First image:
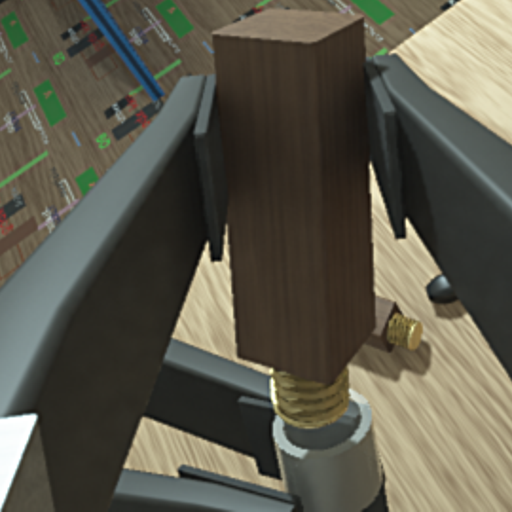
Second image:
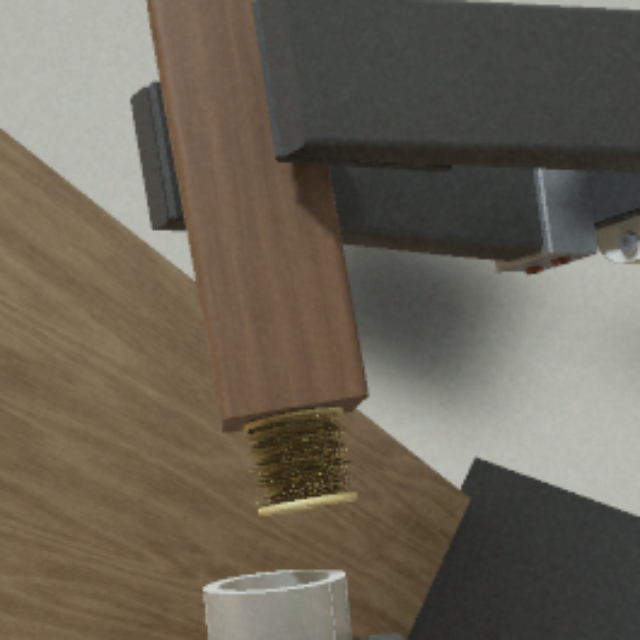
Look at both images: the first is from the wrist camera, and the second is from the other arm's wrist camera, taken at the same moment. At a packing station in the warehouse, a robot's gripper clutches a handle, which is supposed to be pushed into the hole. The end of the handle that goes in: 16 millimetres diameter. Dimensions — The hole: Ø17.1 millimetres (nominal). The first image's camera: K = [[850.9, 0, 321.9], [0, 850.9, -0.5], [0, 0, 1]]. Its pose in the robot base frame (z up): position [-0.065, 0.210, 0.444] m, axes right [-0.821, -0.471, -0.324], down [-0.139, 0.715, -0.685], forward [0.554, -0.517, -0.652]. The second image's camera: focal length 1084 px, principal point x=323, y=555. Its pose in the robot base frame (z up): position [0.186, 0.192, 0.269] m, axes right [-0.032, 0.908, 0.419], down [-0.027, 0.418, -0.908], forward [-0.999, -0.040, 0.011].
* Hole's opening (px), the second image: x=274, y=580
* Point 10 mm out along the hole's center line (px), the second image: x=267, y=514
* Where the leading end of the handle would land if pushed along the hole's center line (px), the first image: x=319, y=445
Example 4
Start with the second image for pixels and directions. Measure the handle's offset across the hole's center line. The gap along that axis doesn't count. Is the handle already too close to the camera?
No
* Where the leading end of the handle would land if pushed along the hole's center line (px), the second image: x=315, y=573
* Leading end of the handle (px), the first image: x=311, y=403
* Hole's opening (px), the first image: x=322, y=420
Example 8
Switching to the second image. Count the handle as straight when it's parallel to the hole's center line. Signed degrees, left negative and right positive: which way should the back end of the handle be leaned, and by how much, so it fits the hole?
+4°
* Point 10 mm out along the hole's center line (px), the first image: x=314, y=380
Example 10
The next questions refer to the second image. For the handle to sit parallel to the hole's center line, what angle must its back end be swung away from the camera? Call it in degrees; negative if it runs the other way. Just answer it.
-5
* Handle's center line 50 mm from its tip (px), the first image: x=298, y=172
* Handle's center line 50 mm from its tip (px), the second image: x=250, y=180
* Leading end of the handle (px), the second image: x=308, y=508
